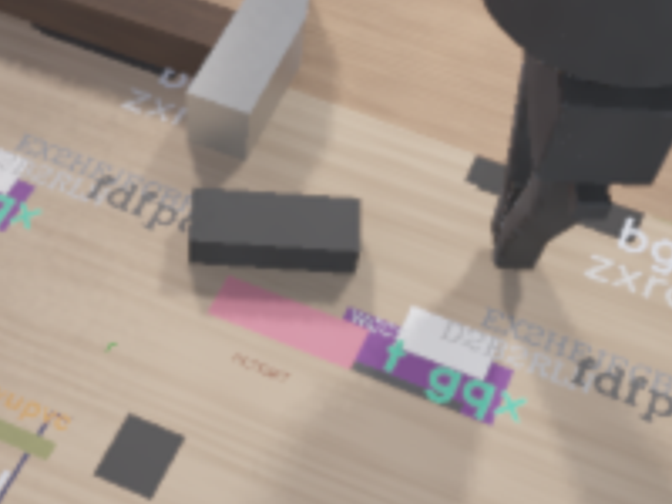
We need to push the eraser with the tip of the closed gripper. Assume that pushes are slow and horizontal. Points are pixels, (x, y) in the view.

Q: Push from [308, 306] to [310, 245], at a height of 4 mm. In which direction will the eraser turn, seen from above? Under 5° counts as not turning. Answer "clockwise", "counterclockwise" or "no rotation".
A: counterclockwise
